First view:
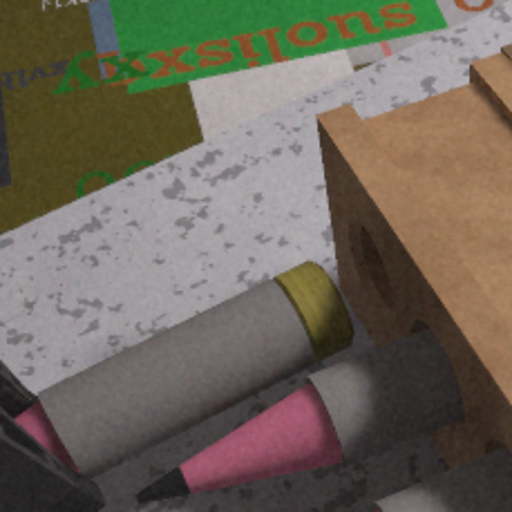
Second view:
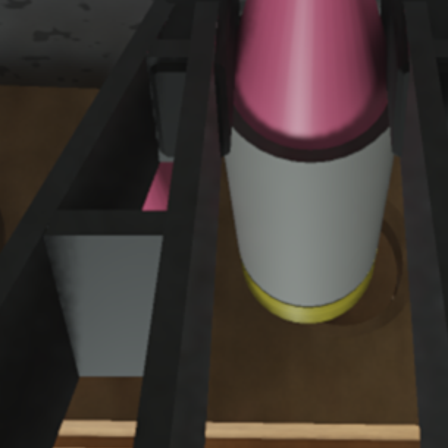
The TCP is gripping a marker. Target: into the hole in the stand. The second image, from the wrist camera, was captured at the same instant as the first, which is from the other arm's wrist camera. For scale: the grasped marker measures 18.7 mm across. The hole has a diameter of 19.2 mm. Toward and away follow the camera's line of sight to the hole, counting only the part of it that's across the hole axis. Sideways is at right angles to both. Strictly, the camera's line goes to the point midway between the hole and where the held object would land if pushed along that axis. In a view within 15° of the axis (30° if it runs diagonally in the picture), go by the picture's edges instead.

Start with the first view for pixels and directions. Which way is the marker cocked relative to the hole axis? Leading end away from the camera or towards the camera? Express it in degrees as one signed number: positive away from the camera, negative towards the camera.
2

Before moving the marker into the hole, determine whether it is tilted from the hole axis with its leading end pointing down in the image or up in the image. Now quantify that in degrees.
Up, 6 degrees

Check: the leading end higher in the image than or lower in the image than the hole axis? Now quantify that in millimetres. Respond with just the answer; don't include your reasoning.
Lower, 2.7 mm

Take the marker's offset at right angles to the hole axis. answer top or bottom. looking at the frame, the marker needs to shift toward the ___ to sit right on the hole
top

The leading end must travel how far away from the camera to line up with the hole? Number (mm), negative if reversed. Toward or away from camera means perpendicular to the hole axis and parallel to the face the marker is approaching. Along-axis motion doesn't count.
6.5

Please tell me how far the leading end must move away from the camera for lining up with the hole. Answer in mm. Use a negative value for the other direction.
6.5

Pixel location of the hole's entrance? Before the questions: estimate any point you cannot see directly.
(371, 272)

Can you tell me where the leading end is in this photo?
(333, 301)

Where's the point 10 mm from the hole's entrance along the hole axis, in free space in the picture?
(327, 289)

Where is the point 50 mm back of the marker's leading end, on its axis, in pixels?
(103, 416)

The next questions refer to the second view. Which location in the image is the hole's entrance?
(342, 257)

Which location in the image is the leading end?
(307, 256)

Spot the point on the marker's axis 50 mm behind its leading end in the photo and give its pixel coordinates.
(309, 107)

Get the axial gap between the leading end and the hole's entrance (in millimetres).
11.1 mm

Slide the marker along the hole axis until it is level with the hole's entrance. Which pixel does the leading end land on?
(300, 276)

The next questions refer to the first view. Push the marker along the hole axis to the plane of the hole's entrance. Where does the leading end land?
(383, 282)
